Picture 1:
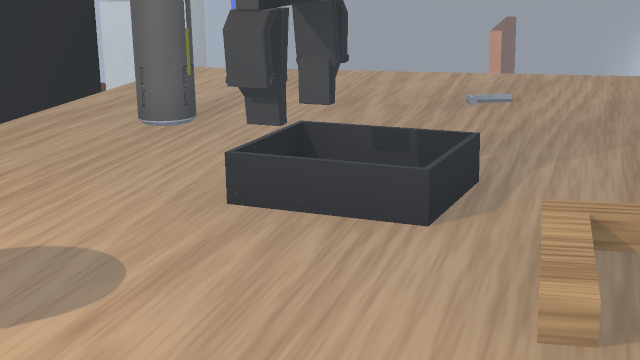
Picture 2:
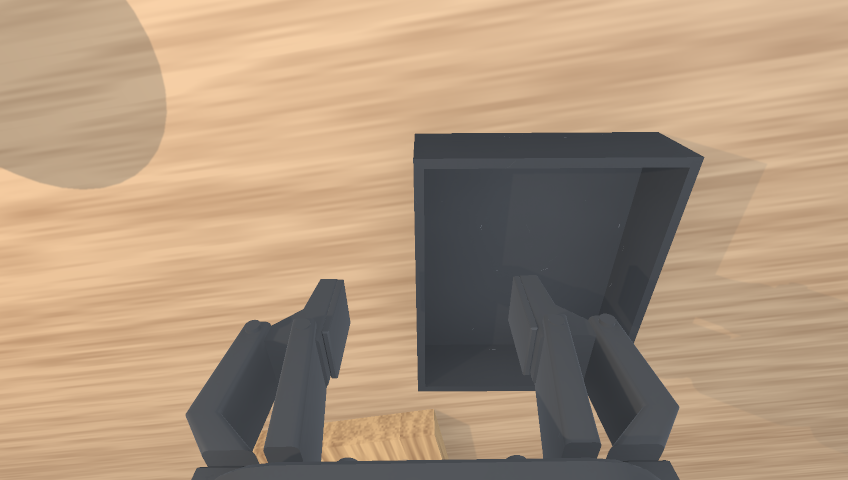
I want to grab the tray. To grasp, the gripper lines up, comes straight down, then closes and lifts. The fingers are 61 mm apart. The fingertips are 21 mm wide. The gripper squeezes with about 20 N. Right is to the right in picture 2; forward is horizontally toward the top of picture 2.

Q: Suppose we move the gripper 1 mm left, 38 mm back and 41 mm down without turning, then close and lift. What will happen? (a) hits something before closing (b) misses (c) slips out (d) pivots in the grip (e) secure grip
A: e

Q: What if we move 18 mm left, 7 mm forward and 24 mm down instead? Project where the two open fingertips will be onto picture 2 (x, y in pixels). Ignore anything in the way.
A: [313, 250] and [459, 248]

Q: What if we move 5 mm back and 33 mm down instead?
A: [360, 261] and [494, 259]
